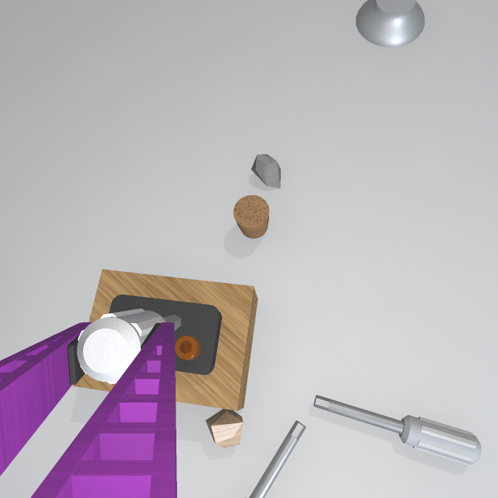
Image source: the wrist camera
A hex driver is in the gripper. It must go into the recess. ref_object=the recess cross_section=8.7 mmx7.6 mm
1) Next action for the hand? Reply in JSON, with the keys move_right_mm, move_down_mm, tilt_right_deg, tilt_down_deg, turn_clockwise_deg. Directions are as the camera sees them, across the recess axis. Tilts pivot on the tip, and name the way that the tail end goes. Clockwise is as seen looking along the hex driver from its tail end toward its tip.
{"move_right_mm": -1.2, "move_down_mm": 10.4, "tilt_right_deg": -5, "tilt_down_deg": -13, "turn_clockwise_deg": 7}
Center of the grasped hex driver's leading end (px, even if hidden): [174, 322]
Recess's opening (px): [186, 347]
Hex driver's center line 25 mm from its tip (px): [165, 325]
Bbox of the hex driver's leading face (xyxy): [168, 315, 180, 328]
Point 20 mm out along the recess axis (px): [178, 343]
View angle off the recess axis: 14°
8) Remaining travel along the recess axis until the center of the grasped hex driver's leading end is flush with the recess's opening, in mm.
Unclear when looking along the axis: probably 23 to 50 mm. A side view would settle it.
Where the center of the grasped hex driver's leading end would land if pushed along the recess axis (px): [188, 330]
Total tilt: 14°
